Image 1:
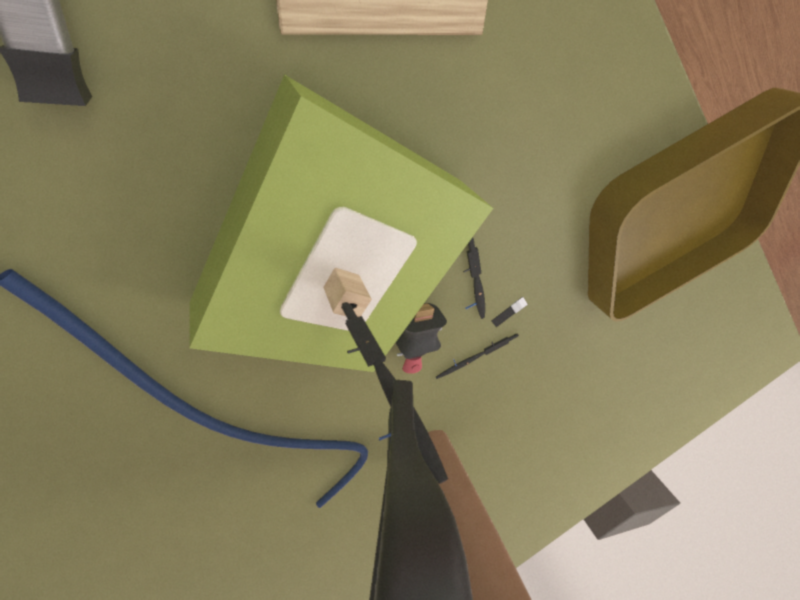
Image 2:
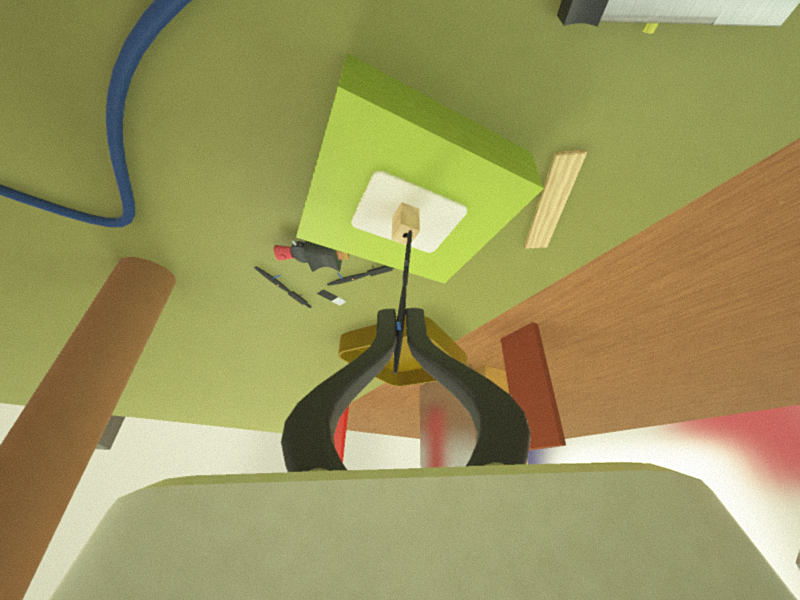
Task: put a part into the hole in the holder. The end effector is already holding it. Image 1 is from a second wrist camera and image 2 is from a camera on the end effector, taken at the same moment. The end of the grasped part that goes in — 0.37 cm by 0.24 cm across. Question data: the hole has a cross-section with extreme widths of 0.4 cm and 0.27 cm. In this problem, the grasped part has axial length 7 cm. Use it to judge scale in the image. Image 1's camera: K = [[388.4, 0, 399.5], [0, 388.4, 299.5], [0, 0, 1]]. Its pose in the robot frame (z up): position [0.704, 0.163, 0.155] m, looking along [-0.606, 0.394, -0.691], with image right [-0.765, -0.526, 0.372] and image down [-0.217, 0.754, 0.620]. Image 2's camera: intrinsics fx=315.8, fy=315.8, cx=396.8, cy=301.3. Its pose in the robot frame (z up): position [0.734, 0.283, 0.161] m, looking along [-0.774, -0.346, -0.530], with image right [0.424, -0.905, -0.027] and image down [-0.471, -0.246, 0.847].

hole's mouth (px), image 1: (352, 305)
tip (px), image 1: (344, 303)
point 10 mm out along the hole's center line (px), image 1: (360, 323)
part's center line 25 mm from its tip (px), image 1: (372, 353)
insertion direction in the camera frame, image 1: [-0.37, -0.62, 0.69]
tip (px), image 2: (410, 231)
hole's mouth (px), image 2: (405, 235)
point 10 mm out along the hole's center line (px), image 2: (405, 250)
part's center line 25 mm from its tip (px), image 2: (405, 275)
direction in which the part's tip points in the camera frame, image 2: [0.10, -0.90, 0.43]
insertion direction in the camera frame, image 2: [0.03, -0.85, 0.53]
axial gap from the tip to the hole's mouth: 0.0009 m
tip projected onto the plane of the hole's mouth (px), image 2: (410, 230)
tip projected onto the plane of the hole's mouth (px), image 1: (343, 302)
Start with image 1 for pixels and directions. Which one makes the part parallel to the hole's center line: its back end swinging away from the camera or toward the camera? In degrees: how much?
6 degrees toward
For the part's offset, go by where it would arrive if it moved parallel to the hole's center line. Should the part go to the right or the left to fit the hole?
It should go to the right.
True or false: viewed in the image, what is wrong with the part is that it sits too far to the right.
False
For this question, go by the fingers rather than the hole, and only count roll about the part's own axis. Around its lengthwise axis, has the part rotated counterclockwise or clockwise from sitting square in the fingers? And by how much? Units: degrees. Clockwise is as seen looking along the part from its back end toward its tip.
Hard to tell from this view: somewhere between 13 degrees clockwise and 20 degrees counterclockwise. A closer look or another angle would help.
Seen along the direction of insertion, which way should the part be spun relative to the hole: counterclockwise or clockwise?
It should be spun clockwise.
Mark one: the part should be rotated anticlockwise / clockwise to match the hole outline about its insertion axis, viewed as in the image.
clockwise
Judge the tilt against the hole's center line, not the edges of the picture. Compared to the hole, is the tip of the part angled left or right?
Left.
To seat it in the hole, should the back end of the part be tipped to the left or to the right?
left
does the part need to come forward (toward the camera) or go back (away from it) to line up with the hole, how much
back, 3.6 mm
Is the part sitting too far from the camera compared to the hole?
No
